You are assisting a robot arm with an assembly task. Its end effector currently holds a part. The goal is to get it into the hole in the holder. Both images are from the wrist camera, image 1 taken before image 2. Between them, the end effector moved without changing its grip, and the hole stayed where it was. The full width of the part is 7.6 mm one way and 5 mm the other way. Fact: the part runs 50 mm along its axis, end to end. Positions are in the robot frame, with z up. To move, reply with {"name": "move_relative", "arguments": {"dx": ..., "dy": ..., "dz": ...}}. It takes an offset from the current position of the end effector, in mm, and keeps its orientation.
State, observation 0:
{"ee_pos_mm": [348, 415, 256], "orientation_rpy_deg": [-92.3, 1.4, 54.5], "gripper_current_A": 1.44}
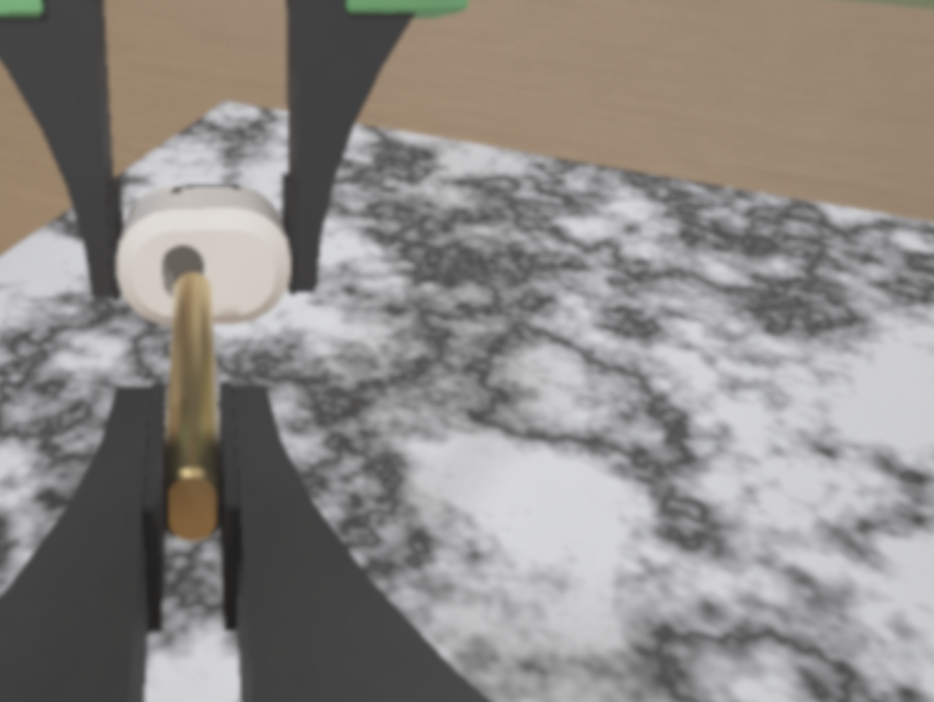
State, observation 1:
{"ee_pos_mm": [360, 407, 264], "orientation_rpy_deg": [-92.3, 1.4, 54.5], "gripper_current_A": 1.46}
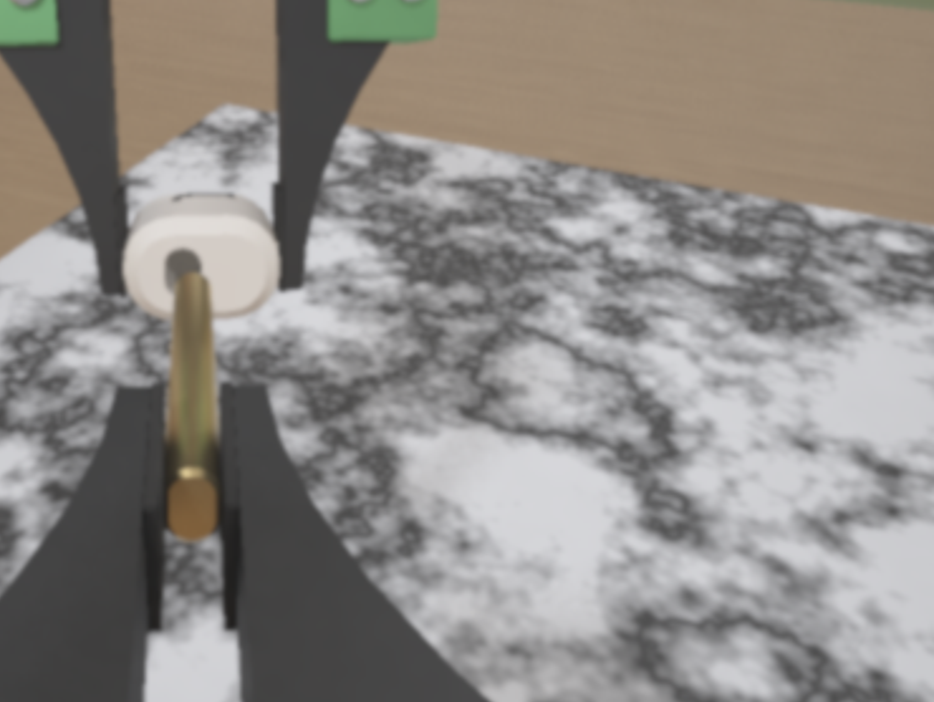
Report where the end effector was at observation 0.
[348, 415, 256]
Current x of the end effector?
360
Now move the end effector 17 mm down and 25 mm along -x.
{"name": "move_relative", "arguments": {"dx": -25, "dy": 0, "dz": -17}}
